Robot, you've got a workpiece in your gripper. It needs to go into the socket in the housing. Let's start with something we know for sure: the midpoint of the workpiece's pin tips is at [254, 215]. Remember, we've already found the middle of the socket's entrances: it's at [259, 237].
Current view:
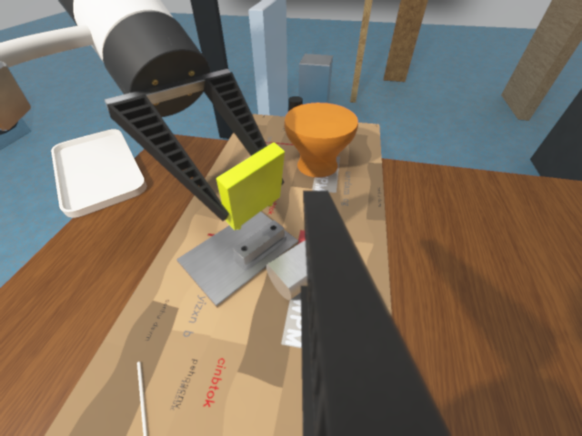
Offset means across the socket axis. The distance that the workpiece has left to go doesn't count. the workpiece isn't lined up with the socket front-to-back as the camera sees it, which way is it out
back, away from the camera
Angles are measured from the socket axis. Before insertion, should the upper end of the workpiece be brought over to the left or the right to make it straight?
left
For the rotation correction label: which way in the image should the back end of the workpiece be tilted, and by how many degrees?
Left, 3°
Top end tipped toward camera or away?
toward
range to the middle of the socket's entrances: 29.2 cm
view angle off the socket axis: 40 deg
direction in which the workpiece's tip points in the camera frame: [-0.09, 0.49, 0.86]
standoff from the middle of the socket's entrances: 30 mm
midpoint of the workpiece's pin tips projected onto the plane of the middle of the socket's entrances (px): [257, 235]
